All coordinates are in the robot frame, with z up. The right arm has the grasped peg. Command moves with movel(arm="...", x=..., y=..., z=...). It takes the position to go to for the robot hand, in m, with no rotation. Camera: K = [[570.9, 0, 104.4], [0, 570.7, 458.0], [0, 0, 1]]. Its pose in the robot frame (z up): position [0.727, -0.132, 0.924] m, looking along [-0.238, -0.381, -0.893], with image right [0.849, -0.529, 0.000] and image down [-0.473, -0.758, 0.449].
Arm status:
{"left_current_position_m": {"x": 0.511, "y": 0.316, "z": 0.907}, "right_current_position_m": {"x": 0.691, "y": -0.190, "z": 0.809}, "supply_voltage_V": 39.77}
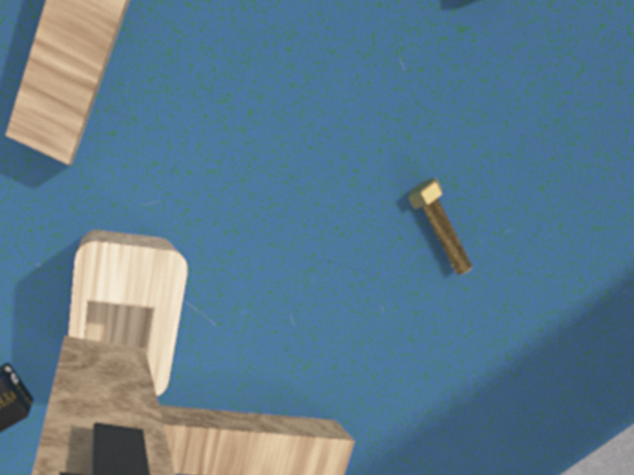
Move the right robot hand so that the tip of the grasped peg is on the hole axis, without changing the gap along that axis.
movel(arm="right", x=0.697, y=-0.194, z=0.809)

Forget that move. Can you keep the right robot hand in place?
movel(arm="right", x=0.691, y=-0.190, z=0.809)
